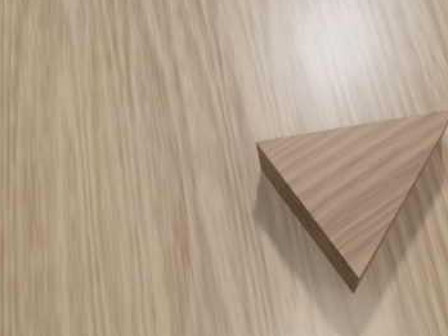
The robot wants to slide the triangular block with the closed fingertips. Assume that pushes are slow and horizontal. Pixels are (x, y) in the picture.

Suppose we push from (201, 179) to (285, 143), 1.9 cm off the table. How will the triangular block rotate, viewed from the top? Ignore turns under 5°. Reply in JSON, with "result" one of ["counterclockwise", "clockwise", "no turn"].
{"result": "clockwise"}
